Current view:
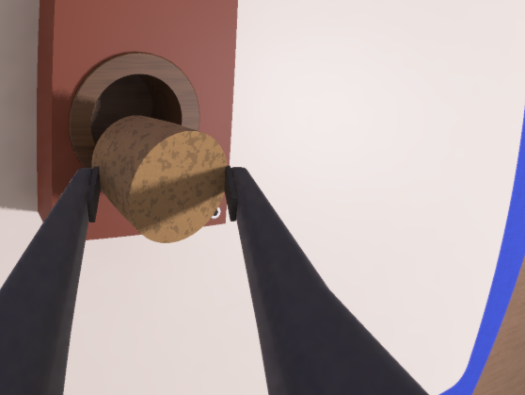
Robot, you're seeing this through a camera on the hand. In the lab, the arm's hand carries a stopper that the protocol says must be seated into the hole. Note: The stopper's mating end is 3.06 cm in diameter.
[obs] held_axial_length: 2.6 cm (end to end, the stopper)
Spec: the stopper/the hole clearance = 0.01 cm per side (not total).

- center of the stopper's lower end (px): [131, 158]
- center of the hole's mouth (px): [137, 122]
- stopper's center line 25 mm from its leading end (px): [178, 186]
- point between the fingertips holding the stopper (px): [162, 176]
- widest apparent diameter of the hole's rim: 97 px
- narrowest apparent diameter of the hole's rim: 89 px
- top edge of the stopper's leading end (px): [132, 115]
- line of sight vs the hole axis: 23°
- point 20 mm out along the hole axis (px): [162, 135]
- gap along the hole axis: 6 mm
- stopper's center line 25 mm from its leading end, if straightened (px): [162, 180]

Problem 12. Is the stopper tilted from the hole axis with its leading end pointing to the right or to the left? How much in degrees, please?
left, 11°

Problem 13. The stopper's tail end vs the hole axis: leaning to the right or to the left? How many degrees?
right, 11°

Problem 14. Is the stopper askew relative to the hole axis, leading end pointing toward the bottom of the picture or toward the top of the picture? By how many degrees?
up, 6°

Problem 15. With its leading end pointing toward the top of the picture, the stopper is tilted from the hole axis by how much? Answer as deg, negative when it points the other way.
6

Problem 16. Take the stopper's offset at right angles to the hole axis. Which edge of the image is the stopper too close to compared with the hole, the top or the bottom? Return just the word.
bottom
